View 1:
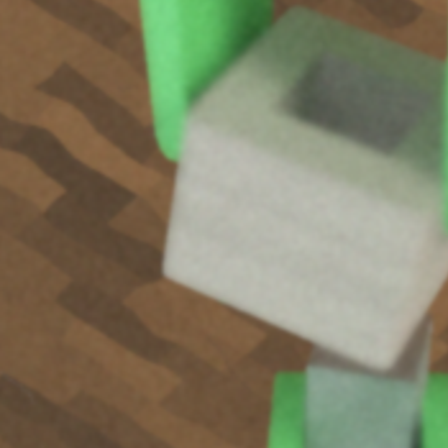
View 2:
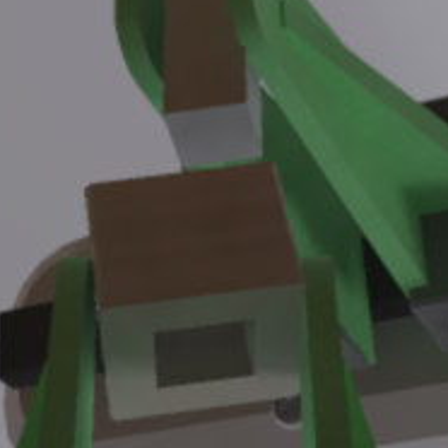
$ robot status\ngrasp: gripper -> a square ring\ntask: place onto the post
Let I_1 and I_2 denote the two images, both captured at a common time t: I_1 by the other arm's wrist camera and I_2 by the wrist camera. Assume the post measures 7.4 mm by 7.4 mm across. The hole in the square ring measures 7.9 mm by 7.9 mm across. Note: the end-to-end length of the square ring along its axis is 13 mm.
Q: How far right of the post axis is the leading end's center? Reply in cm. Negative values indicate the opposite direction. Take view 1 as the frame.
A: -0.36
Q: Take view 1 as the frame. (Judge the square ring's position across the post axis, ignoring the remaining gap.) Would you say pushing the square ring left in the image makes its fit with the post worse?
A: Yes
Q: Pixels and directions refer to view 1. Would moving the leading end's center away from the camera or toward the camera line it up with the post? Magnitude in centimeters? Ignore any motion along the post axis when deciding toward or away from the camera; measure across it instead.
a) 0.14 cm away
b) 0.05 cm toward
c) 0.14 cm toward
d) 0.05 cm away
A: a
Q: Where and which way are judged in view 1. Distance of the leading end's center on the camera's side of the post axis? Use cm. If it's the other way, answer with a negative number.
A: 0.14
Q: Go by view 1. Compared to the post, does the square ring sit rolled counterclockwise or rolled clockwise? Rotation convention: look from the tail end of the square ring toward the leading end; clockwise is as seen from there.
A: Clockwise
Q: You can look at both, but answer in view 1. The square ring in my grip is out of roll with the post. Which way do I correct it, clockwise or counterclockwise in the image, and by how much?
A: Counterclockwise, by 12°.
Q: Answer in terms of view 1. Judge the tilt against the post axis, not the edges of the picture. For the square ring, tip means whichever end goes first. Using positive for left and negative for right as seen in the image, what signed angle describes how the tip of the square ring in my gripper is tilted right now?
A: 9°
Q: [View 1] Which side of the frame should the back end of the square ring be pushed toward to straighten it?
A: Left
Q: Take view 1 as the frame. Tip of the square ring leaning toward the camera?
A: No
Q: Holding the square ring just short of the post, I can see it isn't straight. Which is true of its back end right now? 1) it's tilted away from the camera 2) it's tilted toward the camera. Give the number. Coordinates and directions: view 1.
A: 2
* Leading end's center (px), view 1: [321, 256]
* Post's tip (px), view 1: [371, 339]
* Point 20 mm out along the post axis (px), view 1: [383, 94]
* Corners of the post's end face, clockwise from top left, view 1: [330, 298], [432, 313], [415, 383], [307, 366]
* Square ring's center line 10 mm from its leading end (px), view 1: [348, 134]
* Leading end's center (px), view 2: [181, 229]
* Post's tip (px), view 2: [213, 135]
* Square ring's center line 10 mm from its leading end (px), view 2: [199, 328]
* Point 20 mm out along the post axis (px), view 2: [215, 331]
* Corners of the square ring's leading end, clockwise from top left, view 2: [83, 181], [275, 157], [271, 273], [94, 296]
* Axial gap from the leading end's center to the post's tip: 0.82 cm
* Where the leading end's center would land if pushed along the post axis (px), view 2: [182, 155]
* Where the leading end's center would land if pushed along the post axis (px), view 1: [318, 351]
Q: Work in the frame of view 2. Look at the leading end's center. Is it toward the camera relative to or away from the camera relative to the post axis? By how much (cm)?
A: Away, 0.27 cm
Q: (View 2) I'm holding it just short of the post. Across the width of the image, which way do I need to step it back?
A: To the right.
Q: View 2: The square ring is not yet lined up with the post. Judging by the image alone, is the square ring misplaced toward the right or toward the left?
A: Toward the left
